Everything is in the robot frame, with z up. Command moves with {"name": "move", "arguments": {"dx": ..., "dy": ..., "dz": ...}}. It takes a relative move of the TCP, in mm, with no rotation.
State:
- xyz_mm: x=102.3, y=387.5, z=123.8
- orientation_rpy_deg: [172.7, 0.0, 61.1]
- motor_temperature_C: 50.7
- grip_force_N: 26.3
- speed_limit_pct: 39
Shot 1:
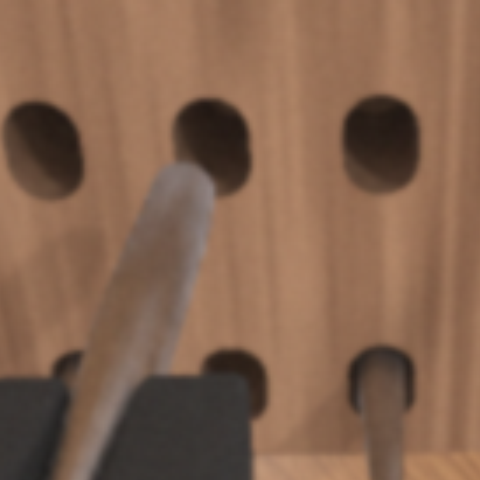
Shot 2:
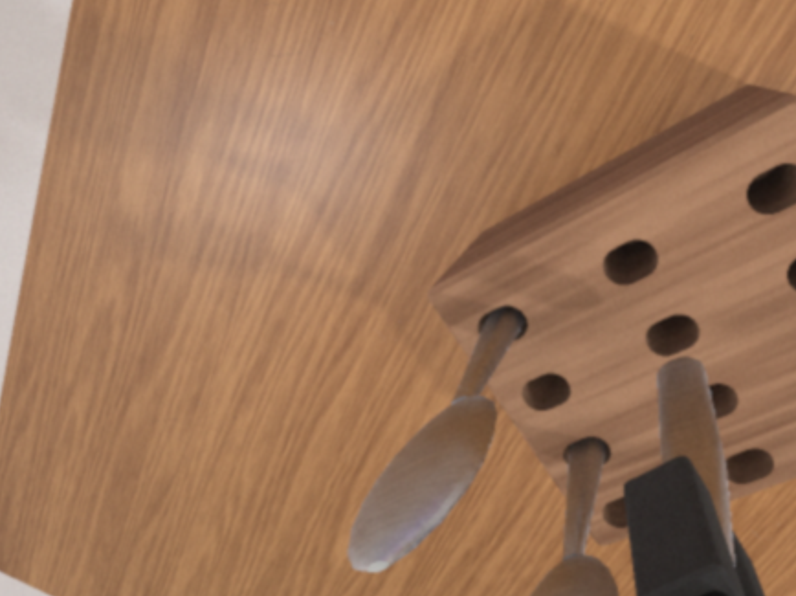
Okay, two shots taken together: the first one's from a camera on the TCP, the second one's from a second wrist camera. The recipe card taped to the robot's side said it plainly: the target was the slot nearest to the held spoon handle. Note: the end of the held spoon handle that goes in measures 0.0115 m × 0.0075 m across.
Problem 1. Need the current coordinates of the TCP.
x=102.3, y=387.5, z=123.8

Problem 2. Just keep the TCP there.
{"name": "move", "arguments": {"dx": 0.0, "dy": 0.0, "dz": 0.0}}
